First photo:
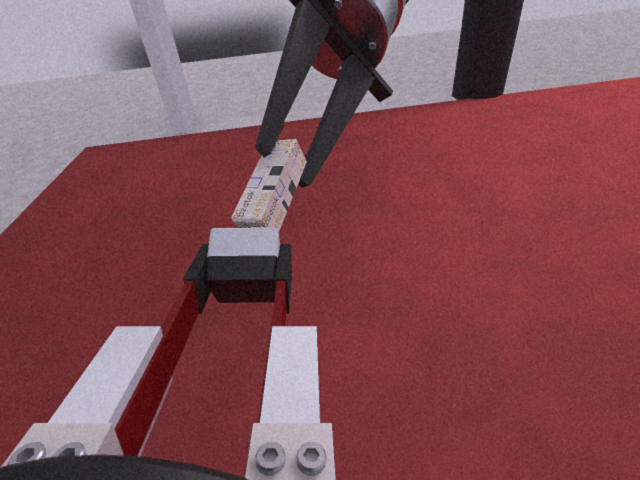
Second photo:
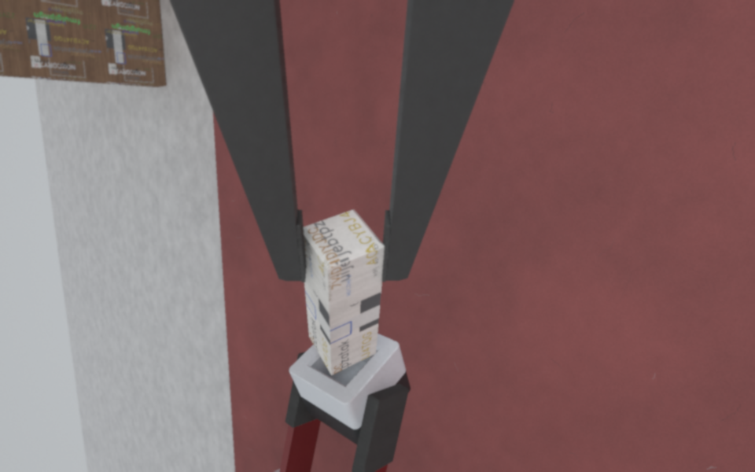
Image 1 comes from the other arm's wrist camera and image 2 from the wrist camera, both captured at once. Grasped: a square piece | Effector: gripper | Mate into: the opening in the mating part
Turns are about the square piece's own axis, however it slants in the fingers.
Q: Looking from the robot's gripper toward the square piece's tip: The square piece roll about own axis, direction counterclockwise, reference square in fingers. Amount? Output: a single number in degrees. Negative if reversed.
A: 28
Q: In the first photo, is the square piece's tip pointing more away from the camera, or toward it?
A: Toward
